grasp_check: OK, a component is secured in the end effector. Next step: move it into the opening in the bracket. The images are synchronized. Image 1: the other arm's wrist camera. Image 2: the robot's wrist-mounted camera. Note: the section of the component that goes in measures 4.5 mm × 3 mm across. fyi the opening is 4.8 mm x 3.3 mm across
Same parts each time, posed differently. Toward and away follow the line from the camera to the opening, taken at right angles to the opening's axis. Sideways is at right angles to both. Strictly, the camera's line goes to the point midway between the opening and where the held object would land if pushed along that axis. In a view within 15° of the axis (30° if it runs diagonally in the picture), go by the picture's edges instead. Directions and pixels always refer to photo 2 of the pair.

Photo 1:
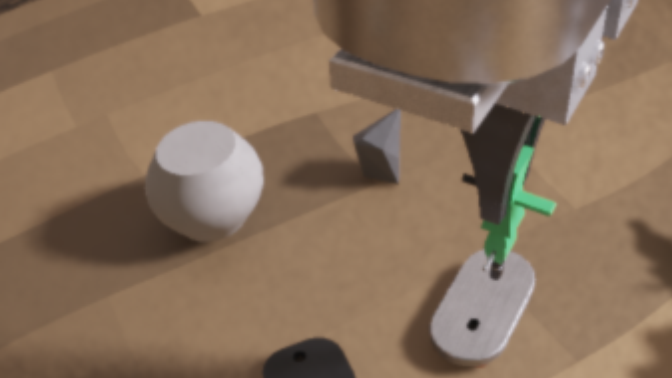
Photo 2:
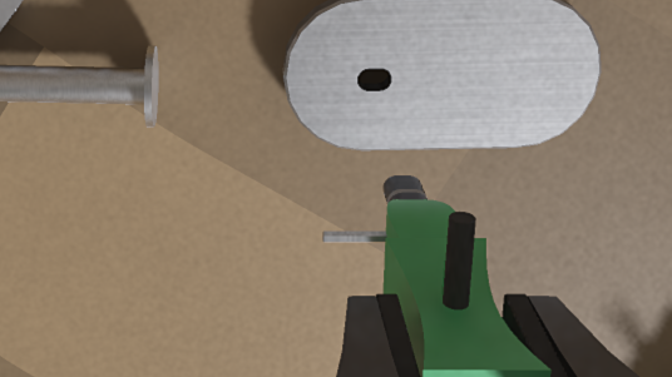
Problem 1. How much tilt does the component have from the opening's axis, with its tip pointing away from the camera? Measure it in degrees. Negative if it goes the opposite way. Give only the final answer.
0

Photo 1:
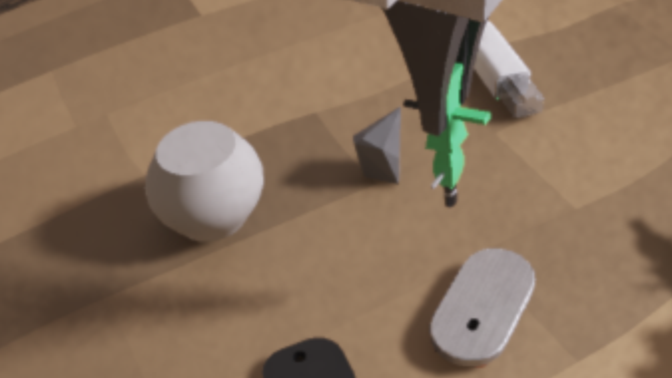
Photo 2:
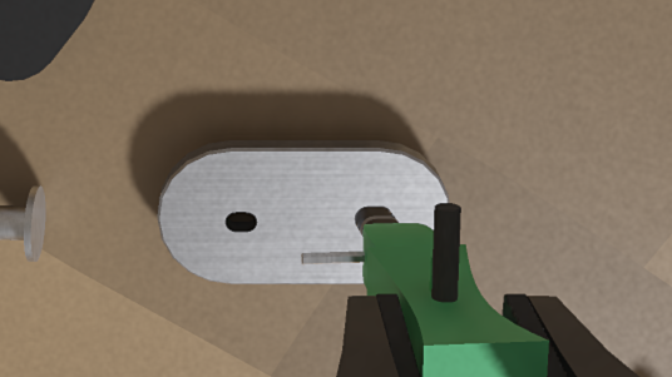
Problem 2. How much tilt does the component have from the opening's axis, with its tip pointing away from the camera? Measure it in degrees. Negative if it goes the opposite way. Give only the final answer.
7

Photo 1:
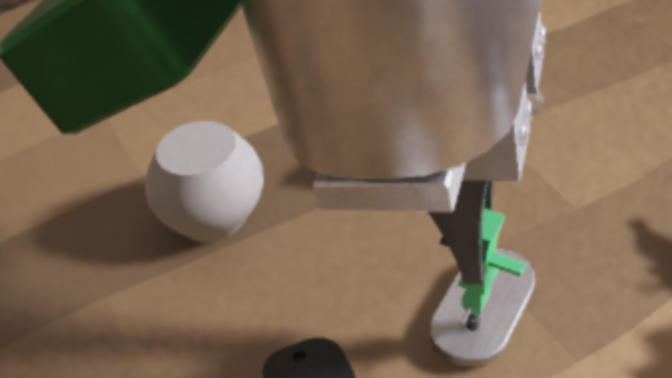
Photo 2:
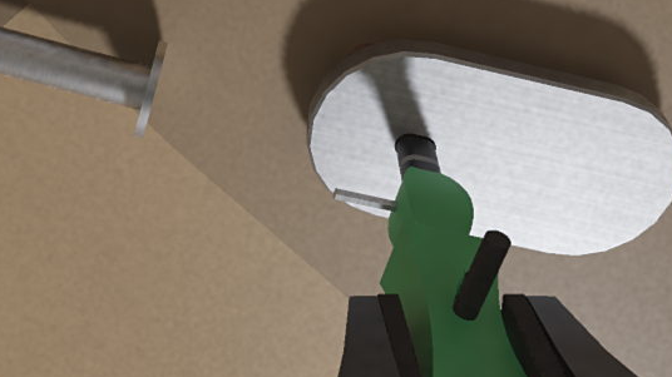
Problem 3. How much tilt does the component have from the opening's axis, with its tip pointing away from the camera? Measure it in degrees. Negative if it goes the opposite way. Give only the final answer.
0
